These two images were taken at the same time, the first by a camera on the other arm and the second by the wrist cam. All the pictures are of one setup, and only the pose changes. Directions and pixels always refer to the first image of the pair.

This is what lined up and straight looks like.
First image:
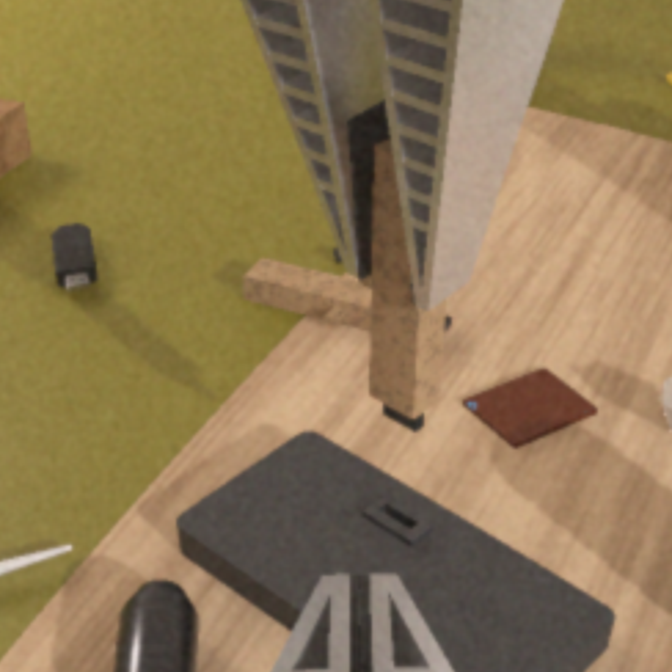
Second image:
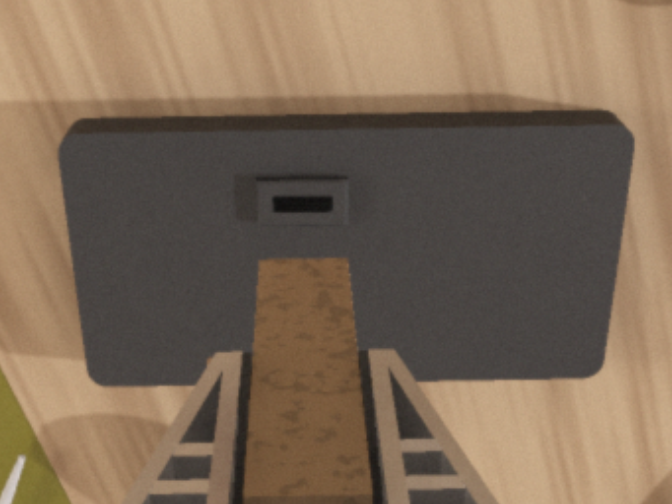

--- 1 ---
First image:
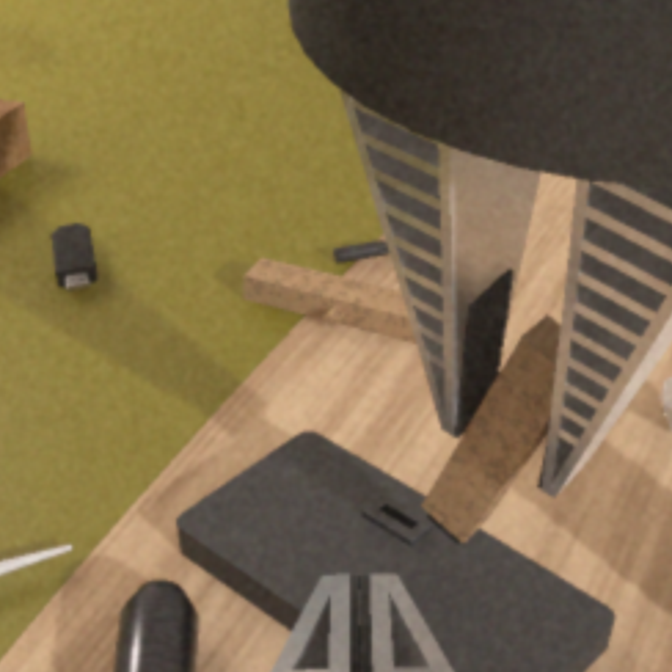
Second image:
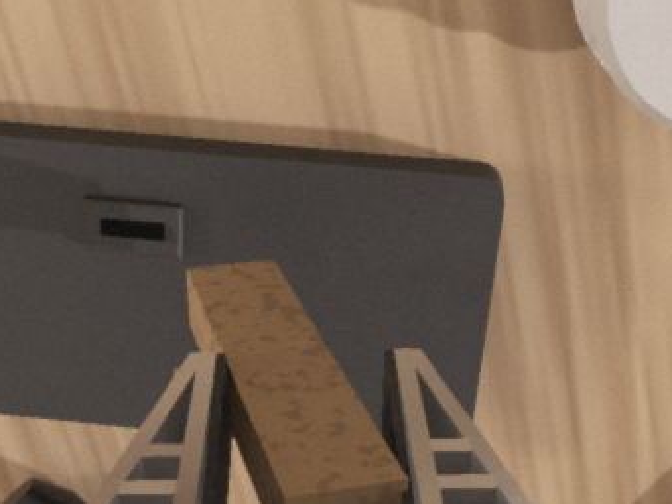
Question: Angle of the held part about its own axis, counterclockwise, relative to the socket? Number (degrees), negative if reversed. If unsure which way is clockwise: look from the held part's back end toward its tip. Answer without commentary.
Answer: 4.0

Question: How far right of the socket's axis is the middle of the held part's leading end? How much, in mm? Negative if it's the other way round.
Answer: 11.2

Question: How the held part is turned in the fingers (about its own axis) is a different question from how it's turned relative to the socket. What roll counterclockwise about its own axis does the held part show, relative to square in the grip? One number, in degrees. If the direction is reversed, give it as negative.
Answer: -0.4
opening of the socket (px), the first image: (398, 516)
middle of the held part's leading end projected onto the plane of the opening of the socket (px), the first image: (442, 554)
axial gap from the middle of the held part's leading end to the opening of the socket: 8.7 mm
